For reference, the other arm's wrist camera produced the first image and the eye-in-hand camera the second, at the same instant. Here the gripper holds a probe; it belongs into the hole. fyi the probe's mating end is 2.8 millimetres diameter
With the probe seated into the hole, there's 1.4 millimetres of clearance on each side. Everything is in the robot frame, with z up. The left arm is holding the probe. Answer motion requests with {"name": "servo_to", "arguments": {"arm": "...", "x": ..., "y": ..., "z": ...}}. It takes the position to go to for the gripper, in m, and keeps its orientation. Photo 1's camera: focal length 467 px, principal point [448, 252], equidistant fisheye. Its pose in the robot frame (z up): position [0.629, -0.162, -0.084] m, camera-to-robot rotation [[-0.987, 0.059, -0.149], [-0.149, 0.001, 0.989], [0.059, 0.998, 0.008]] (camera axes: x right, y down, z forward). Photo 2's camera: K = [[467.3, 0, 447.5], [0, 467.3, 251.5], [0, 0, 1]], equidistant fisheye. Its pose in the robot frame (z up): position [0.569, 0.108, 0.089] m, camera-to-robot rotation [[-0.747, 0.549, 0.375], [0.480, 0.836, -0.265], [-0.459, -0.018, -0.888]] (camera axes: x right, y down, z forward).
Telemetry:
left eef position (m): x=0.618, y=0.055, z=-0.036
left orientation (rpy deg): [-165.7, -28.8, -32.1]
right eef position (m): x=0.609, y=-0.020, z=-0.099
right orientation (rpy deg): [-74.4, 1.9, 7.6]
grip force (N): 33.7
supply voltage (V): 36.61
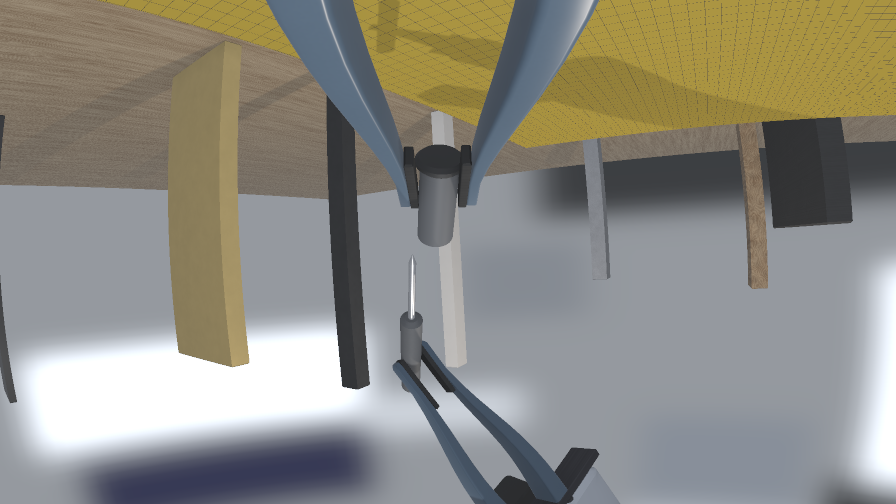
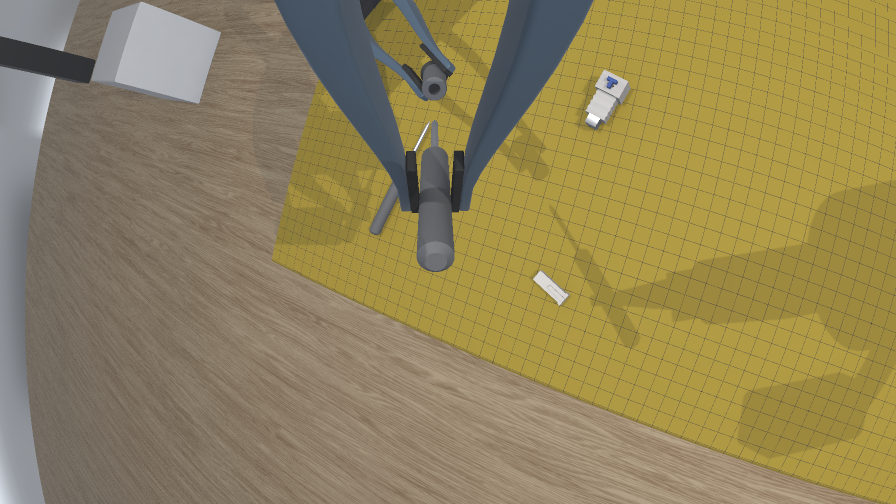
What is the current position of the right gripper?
x=0.609, y=-0.020, z=-0.099
